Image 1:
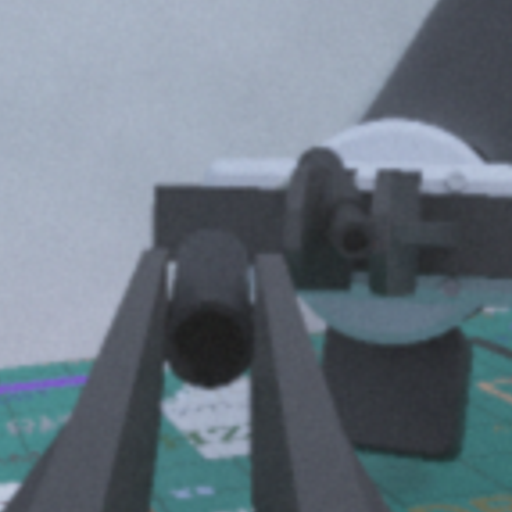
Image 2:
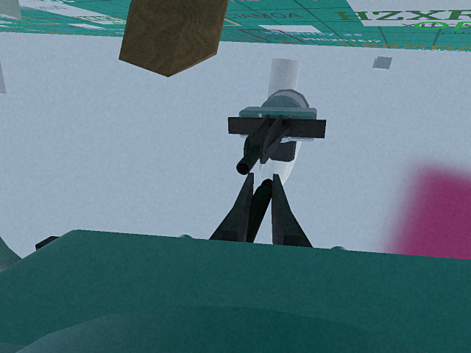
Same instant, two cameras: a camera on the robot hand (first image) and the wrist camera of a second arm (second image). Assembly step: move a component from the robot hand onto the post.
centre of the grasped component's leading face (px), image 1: (211, 263)
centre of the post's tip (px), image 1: (354, 240)
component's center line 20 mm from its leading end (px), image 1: (210, 296)
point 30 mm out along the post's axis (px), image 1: (375, 284)
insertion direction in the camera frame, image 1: [0.11, -0.22, 0.97]
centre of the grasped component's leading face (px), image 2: (243, 168)
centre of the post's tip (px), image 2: (268, 183)
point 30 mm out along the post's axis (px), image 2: (276, 166)
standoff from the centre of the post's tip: 20.0 mm
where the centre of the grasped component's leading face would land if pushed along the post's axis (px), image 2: (234, 179)
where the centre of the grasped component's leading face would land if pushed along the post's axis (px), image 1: (213, 236)
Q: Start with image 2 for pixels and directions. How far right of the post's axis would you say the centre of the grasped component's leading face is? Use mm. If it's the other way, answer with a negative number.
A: -22.3
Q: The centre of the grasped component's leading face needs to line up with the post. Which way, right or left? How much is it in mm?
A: 22.3 mm right
